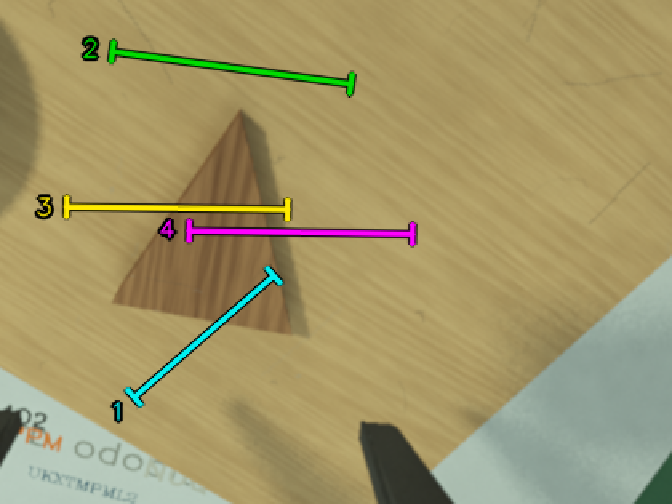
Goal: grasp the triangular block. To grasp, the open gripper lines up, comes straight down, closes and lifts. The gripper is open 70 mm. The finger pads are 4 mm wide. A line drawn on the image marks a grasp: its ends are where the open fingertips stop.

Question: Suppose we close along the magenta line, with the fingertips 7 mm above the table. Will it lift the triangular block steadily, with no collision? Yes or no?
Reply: No
